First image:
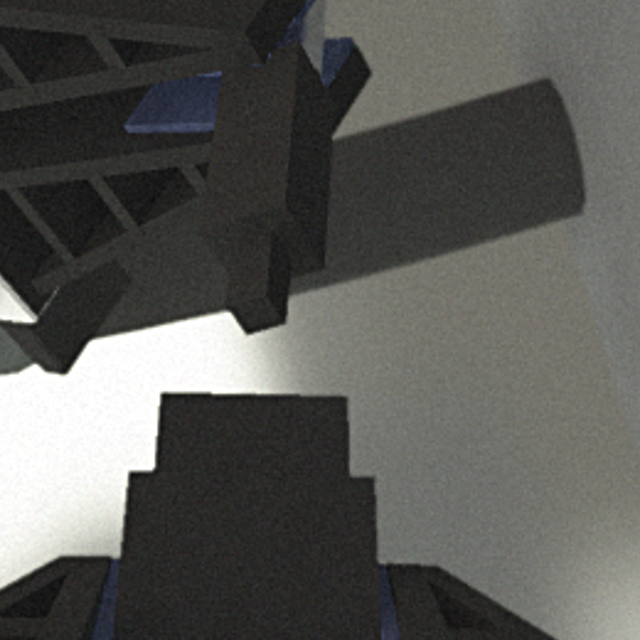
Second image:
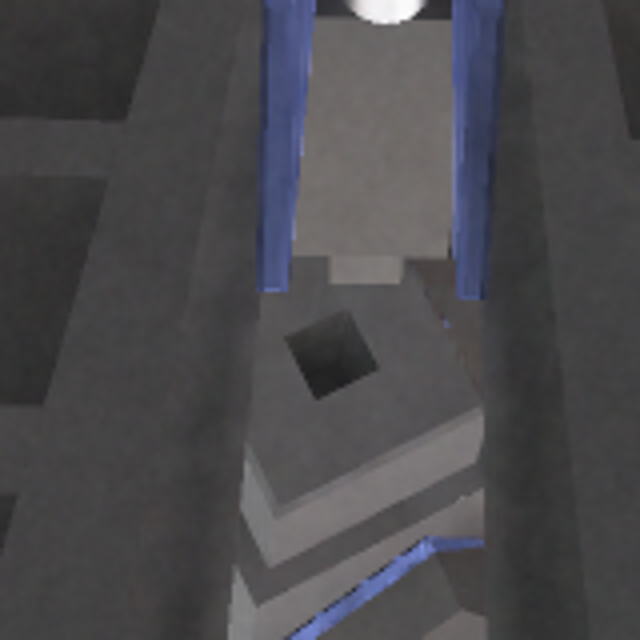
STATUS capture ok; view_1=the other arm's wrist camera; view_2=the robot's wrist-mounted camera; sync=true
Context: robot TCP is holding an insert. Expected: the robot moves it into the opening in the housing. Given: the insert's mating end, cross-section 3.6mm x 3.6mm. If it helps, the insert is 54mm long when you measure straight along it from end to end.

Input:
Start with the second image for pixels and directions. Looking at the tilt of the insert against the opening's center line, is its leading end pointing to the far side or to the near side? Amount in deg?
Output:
near side, 1.6°
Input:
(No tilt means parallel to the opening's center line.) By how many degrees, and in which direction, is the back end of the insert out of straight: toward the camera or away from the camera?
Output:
1.6°, away from the camera
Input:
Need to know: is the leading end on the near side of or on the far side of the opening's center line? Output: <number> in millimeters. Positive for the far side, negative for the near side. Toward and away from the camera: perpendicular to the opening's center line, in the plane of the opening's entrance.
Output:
+0.6
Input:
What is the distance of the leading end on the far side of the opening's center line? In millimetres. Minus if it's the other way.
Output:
+0.6
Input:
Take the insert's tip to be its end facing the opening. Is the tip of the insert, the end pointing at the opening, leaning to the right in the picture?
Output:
Yes
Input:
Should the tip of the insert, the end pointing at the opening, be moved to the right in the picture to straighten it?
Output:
No
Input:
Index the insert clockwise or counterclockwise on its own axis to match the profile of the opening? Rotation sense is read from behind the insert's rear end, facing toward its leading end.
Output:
counterclockwise
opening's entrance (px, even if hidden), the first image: (252, 447)
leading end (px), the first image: (255, 316)
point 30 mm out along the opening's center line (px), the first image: (259, 169)
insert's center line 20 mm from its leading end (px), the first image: (272, 149)
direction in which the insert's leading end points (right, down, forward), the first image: [-0.07, 0.79, -0.61]
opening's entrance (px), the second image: (331, 353)
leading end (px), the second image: (365, 252)
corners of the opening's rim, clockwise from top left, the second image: (284, 337), (347, 307), (379, 369), (315, 400)
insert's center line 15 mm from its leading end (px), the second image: (374, 103)
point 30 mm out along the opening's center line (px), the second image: (375, 92)
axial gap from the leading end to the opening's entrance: 12.0 mm
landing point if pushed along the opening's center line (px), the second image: (348, 345)
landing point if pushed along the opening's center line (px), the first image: (252, 438)
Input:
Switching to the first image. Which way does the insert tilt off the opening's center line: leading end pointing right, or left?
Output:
left
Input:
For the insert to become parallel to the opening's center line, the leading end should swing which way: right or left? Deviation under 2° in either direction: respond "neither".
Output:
right
